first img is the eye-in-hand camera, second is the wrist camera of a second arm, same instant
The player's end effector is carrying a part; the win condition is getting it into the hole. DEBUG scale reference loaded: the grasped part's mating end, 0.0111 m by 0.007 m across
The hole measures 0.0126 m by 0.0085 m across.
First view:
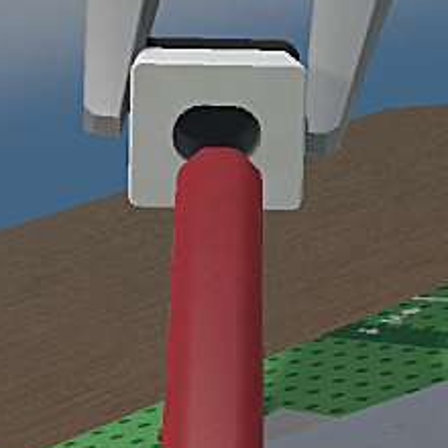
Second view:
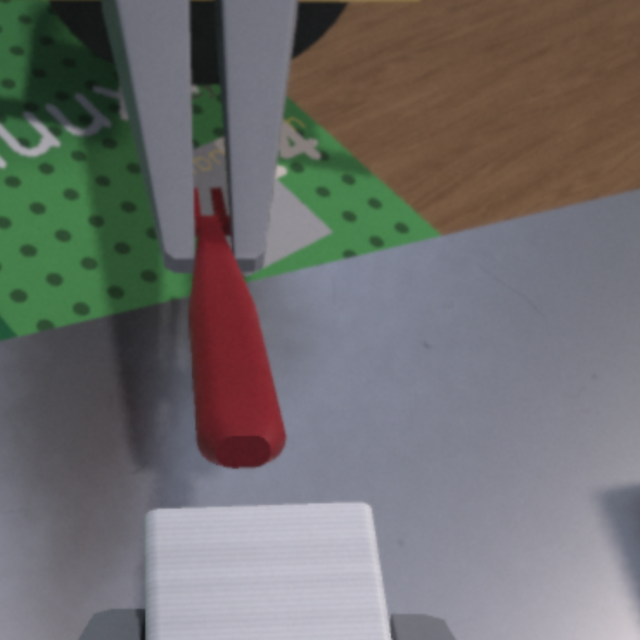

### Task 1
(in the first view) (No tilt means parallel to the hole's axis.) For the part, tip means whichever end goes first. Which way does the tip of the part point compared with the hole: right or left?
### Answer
Right

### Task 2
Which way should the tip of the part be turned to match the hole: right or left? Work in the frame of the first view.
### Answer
Left

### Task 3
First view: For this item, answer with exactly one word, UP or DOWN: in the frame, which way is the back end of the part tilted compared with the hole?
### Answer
DOWN

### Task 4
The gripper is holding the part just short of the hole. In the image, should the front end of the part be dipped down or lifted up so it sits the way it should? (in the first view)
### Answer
down

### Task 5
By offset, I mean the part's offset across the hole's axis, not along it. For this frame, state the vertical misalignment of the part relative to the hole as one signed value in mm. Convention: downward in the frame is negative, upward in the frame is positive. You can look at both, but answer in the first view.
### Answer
-1.7 mm

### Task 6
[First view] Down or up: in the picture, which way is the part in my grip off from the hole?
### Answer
down

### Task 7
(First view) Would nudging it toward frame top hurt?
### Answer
No
